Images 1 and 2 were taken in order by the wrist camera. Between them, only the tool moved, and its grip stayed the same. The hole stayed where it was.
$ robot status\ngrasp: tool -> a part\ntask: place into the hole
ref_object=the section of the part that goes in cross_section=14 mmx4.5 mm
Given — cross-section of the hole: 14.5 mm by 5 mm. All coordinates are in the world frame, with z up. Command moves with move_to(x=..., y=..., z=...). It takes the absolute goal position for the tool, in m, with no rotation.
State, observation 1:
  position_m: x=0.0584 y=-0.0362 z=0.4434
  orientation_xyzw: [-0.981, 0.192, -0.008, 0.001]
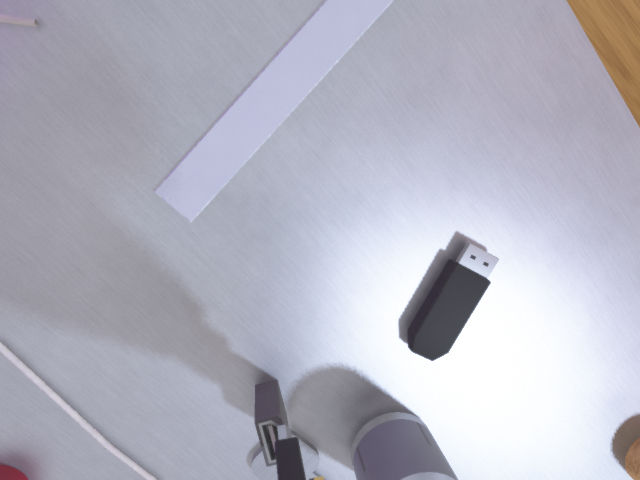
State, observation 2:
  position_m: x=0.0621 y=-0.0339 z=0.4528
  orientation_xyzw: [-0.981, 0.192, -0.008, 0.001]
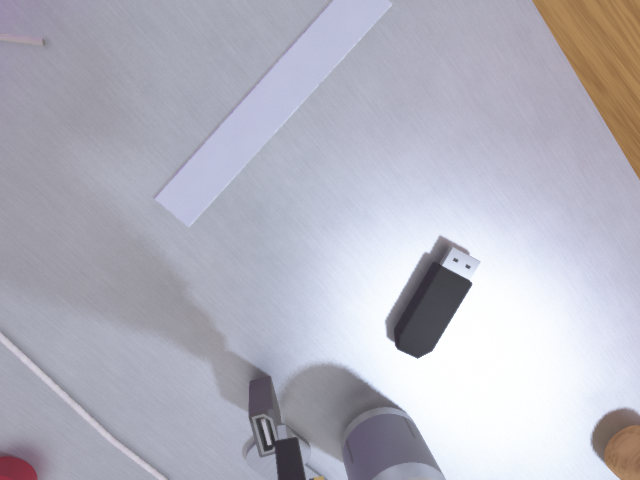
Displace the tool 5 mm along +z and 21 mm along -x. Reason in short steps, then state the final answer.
Now at x=0.0621 y=-0.0339 z=0.4528
Move by x=-0.0210 y=0.0000 z=0.0050
x: 0.0621 - 0.0210 = 0.0411
y: -0.0339 + 0.0000 = -0.0339
z: 0.4528 + 0.0050 = 0.4578
So: move_to(x=0.0411, y=-0.0339, z=0.4578)
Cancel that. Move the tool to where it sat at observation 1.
move_to(x=0.0584, y=-0.0362, z=0.4434)
